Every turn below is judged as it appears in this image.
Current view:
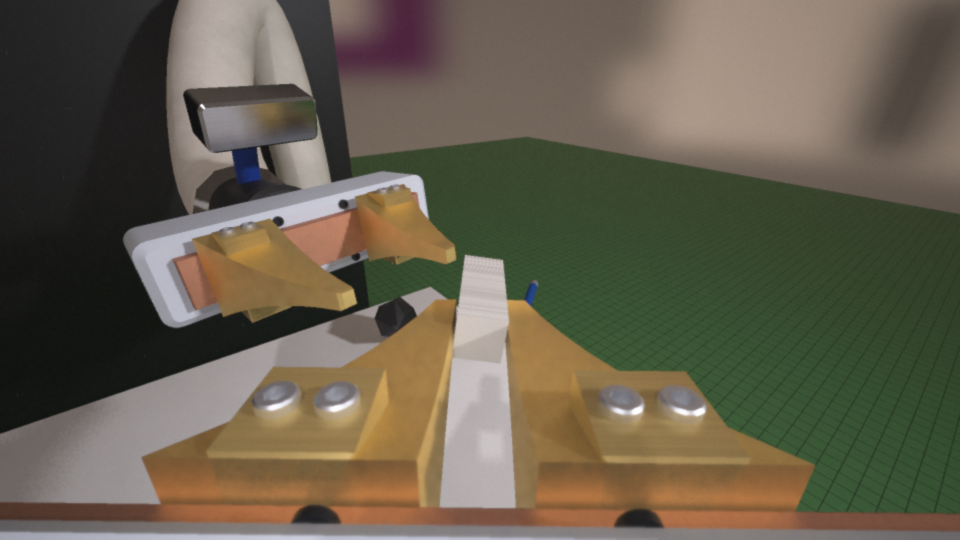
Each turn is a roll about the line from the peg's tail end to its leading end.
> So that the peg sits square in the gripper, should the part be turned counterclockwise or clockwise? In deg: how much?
Counterclockwise, 7 degrees
